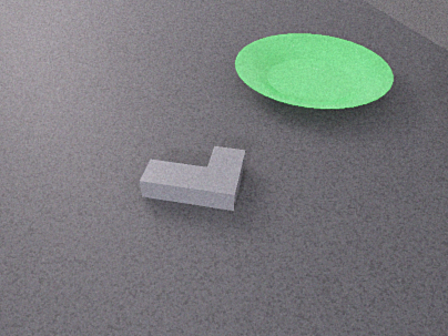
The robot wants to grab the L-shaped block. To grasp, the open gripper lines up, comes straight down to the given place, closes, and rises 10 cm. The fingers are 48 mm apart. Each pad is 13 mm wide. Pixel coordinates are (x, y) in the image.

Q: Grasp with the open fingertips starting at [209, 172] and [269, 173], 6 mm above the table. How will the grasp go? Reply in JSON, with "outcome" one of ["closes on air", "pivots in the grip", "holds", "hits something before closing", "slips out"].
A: {"outcome": "hits something before closing"}
